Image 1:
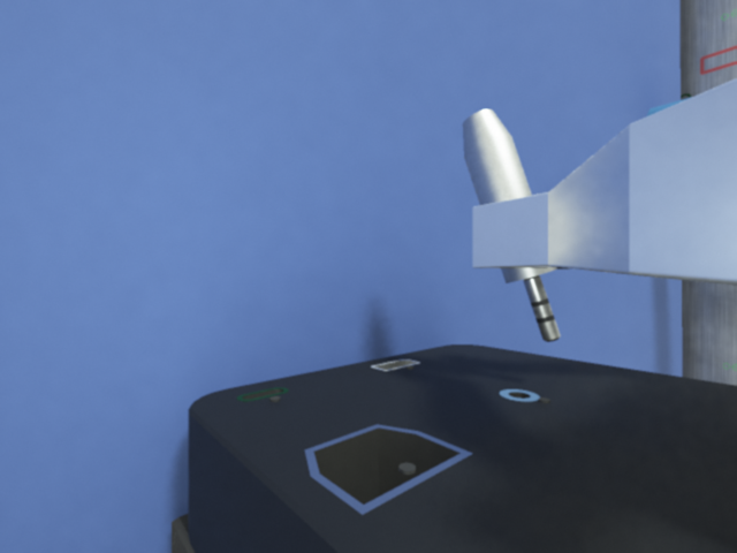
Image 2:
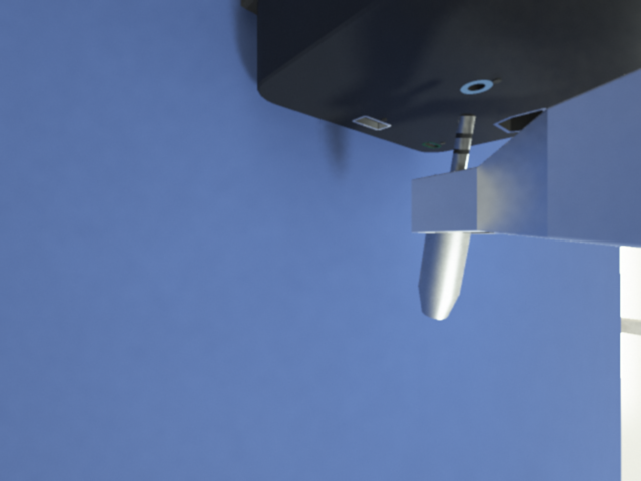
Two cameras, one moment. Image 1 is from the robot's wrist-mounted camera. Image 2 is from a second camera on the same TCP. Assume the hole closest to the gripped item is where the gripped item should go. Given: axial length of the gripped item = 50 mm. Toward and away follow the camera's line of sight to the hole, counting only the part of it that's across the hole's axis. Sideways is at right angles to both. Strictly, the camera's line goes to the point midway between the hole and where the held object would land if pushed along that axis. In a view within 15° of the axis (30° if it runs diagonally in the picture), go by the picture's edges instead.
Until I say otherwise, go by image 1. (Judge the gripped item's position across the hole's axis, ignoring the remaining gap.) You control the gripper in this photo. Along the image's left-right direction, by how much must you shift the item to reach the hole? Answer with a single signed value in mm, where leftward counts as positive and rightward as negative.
+6.1 mm
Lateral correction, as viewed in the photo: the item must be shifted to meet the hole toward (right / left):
Left
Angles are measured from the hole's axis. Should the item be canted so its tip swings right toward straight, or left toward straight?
Left
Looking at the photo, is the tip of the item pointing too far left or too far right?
It's pointing too far right.
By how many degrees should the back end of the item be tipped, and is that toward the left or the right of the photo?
17°, toward the right.
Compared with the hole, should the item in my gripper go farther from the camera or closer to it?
It should go closer to the camera.
